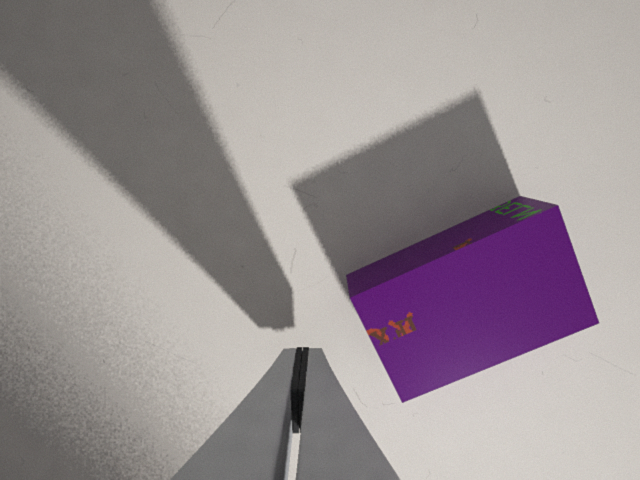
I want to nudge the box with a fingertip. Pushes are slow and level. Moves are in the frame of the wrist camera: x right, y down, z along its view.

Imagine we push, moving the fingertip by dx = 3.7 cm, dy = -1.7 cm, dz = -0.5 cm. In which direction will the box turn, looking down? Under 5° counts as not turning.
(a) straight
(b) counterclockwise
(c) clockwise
a
